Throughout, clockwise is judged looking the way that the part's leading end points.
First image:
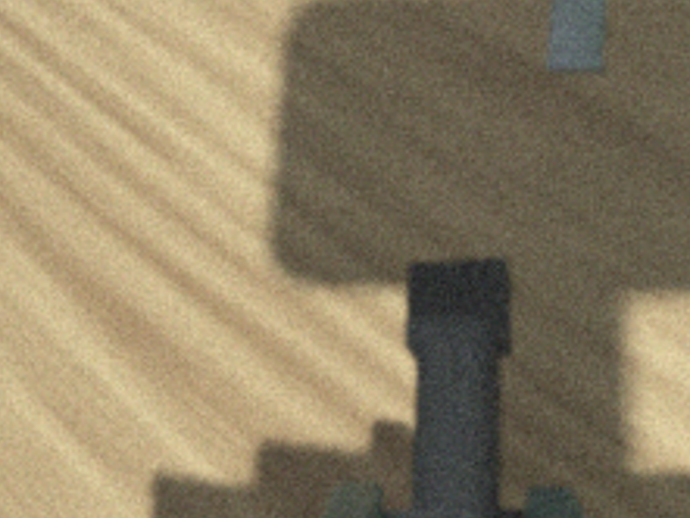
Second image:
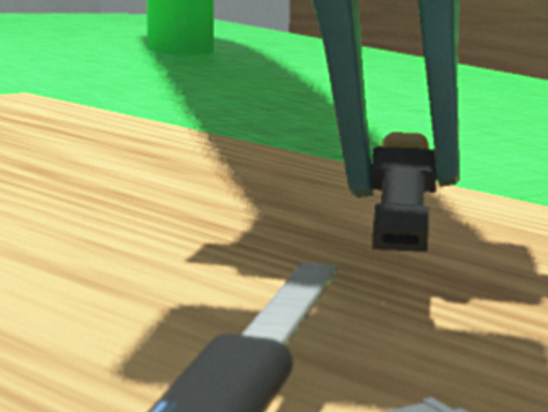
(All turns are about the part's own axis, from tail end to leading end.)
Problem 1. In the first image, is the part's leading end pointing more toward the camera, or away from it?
Away

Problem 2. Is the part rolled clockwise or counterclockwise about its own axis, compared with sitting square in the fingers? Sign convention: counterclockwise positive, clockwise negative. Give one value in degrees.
+11

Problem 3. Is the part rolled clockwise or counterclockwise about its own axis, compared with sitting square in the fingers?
Counterclockwise
